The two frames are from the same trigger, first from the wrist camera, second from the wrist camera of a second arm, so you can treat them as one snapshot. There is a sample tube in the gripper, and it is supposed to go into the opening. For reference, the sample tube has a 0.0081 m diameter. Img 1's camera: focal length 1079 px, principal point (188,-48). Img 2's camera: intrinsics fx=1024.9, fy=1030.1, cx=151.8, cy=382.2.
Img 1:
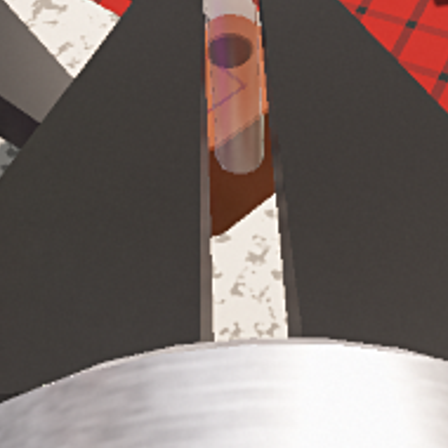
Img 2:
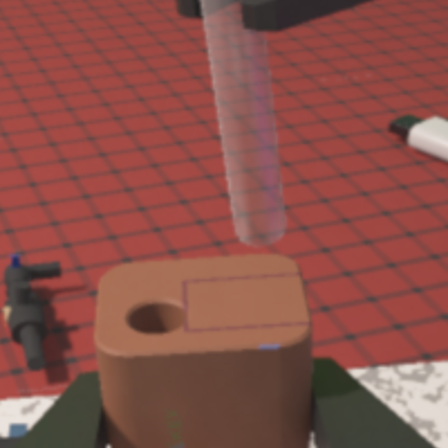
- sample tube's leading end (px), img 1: (240,158)
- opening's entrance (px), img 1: (228,50)
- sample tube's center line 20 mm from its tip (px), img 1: (234,63)
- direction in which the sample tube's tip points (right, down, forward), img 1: [0.07, 0.86, 0.50]
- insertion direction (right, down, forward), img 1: [0.07, 0.78, 0.63]
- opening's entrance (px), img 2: (157,315)
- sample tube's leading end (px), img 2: (261,232)
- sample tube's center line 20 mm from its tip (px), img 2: (247,122)
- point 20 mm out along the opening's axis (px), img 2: (145,190)
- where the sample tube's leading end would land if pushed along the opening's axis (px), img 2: (261,236)
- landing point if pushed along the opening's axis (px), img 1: (240,161)
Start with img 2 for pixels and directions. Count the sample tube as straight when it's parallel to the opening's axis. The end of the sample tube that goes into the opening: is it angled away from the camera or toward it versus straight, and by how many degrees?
Away from the camera, 7°
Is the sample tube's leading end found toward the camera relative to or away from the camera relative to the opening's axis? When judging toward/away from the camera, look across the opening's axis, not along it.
away
